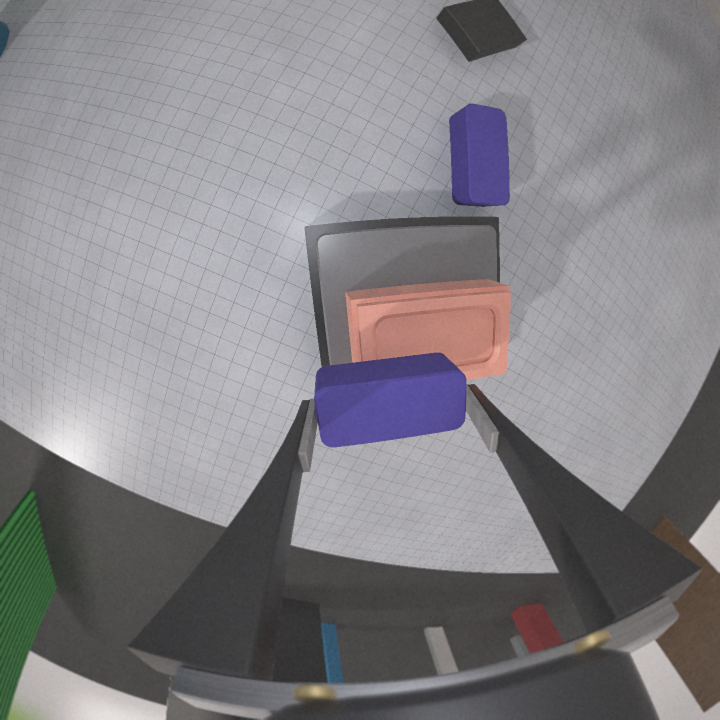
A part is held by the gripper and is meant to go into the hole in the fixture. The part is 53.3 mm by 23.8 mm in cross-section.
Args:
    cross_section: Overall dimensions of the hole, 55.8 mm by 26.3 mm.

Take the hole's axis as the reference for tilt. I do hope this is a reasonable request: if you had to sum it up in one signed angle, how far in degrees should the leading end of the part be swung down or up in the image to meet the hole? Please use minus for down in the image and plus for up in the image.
+3°
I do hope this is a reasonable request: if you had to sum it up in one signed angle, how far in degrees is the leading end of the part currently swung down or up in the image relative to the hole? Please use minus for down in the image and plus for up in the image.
-3°
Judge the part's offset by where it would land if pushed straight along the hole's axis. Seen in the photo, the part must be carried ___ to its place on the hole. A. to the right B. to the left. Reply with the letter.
A
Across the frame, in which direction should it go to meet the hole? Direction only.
right
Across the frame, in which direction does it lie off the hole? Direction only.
left
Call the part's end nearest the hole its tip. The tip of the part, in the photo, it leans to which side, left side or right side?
right
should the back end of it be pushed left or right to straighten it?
right
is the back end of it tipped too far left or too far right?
left
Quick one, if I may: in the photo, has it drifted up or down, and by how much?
Down, 14.1 mm
